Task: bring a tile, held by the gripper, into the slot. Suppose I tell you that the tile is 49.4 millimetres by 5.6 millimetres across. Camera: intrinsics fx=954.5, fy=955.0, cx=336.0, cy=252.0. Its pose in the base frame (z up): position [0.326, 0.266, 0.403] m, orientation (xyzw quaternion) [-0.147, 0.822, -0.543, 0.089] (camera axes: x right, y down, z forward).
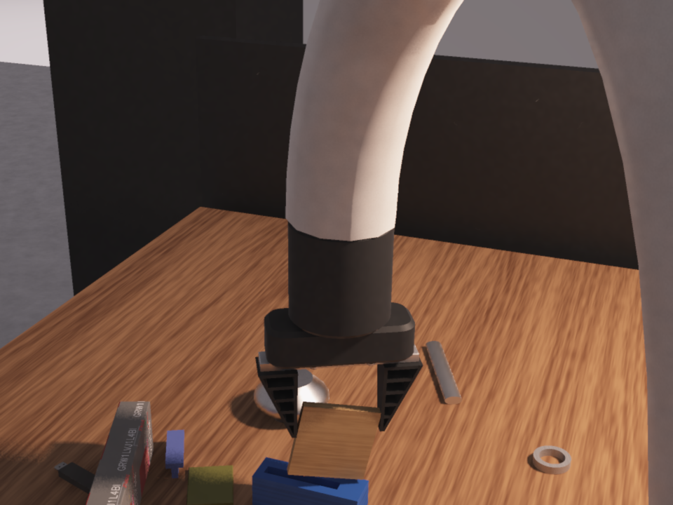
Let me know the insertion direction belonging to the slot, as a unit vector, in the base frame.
[0.00, 0.00, -1.00]

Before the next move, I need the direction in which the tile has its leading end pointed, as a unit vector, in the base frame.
[0.20, 0.02, -0.98]

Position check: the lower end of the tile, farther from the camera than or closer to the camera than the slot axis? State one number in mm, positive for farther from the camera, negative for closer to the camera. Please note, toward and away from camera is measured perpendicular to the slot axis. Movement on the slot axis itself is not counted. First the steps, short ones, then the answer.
Leading end at (325, 474), slot at (302, 477)
Gap along the axis ≈ 7.6 mm
Pushed straight in, it lands at (325, 484)
Its miss has a component of 6.5 px closer to the camera
Scale that way ≈ 0.95 px/mm
Offset = 6.5 / 0.95 = 6.8 mm
Answer: -6.8

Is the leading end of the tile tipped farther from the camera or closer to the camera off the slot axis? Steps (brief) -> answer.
Leading end at (325, 474)
50 mm back along its center line: (341, 411)
If it were straight, that would be at (325, 407)
The difference has a component of 2.2 px closer to the camera
At about 0.88 px/mm, that's 2.2 / 0.88 = 2.5 mm
Its top leans asin(2.5 / 50) = 3° that way, so its leading end points farther from the camera
Answer: farther

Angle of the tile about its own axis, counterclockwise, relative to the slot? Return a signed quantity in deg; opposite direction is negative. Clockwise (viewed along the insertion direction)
28

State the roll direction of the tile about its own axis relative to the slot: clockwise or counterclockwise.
counterclockwise

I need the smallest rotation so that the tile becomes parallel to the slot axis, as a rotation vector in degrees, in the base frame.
[-1, 11, 0]

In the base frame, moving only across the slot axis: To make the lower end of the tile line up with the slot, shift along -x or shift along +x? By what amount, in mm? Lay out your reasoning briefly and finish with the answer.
Move right ≈ -14.9 mm, along [-0.93, -0.36, 0.00]
Move farther from the camera ≈ 6.9 mm, along [0.36, -0.93, 0.00]
x: -14.9 × -0.93 + 6.9 × 0.36 = 16.3 mm
Answer: +x, 16.3 mm
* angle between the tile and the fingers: 11°
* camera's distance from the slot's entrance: 63.7 cm
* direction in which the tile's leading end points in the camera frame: [-0.20, 0.88, 0.43]
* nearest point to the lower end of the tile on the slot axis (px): (302, 468)
